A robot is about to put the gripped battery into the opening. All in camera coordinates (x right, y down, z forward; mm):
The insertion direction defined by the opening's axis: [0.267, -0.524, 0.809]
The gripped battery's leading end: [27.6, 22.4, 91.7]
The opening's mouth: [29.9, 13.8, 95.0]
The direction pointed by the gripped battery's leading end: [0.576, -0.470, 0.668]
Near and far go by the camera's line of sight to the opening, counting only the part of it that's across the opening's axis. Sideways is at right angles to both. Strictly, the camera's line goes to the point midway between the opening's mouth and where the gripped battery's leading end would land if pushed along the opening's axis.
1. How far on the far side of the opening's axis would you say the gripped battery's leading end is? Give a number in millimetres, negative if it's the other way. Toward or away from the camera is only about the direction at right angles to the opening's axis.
5.4

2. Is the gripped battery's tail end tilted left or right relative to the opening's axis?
left

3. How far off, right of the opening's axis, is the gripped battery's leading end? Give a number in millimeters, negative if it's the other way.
-1.0
